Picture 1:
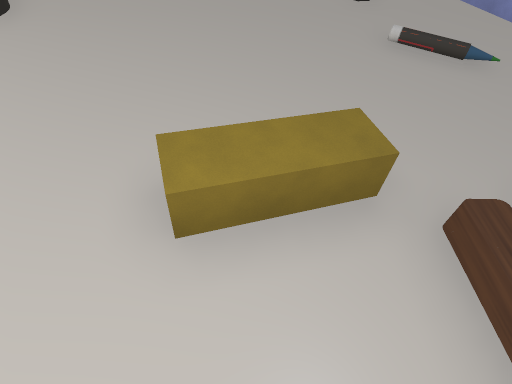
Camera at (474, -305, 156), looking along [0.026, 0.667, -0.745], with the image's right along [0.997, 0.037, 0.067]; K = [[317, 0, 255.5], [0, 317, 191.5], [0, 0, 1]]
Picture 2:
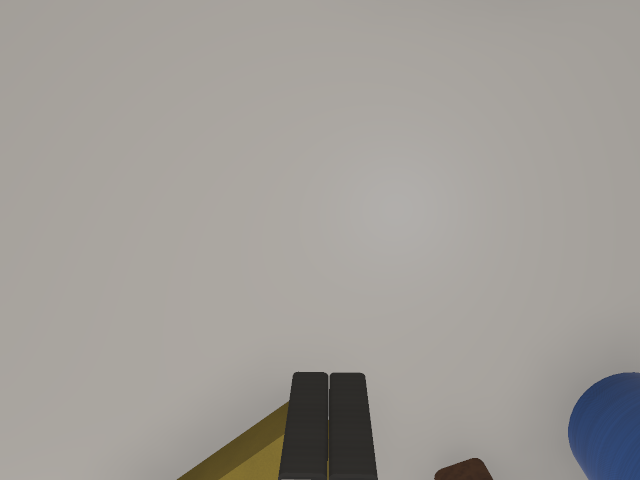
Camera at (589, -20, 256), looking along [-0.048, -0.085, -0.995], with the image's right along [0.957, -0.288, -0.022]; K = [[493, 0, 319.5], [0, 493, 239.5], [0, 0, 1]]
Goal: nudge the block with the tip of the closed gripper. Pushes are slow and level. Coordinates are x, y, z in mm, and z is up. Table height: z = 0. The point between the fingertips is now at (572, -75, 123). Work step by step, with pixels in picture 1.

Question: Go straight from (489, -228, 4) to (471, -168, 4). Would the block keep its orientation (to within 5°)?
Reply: Center of mass: (275, 167)
Path: (270, 277) to (243, 189)
Looking along the push, its line passes 20 mm left of the center of mass.
Pushing on the left turns it clockwise.
Answer: No
